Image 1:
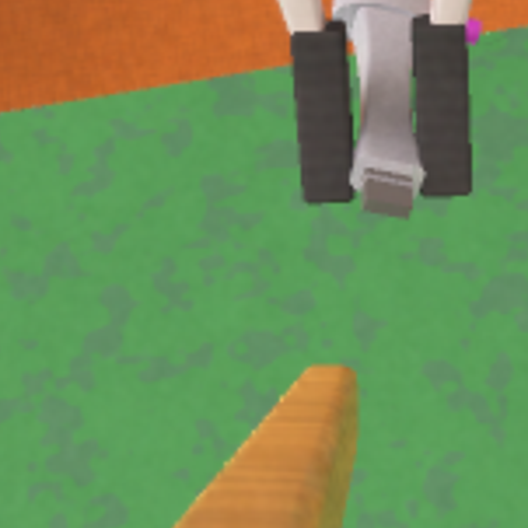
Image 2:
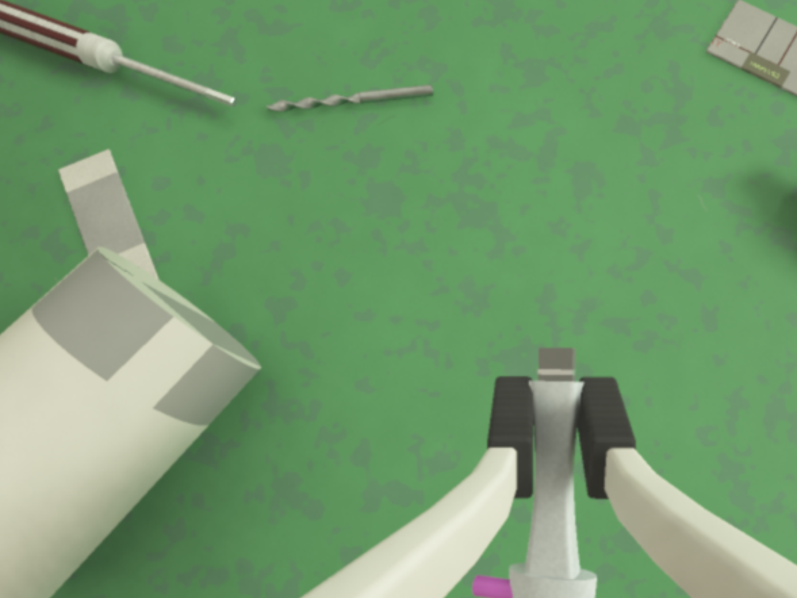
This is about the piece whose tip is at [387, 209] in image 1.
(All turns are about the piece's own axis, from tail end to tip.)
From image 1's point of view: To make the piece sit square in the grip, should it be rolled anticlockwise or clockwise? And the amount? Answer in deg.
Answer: 18° anticlockwise

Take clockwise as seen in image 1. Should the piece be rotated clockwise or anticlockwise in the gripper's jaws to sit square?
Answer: anticlockwise
